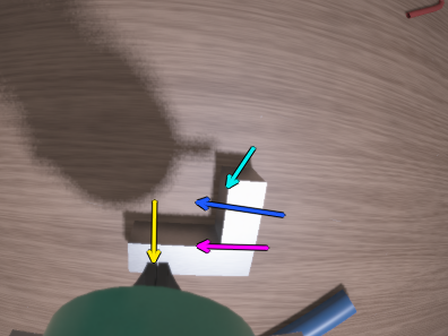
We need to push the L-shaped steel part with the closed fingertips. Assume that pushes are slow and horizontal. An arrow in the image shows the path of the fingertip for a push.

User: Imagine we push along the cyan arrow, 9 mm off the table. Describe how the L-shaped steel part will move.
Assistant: It slides along with almost no turn.
